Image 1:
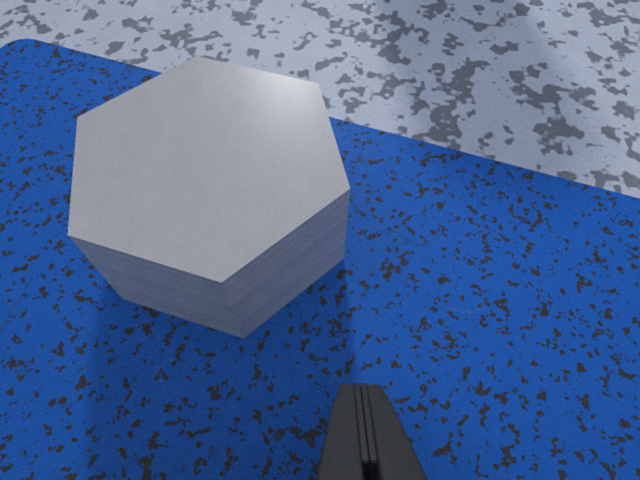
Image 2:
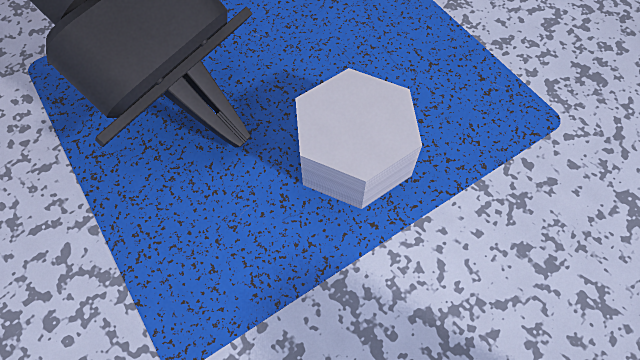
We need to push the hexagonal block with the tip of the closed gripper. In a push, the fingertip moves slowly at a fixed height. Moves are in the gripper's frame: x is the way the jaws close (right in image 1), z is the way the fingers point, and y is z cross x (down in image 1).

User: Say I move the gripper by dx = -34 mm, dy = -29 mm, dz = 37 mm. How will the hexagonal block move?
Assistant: It slides along with almost no turn.

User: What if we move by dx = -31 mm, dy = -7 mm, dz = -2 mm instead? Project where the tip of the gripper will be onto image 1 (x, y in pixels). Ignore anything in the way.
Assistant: (228, 376)

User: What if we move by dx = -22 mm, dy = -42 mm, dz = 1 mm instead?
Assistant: (266, 233)
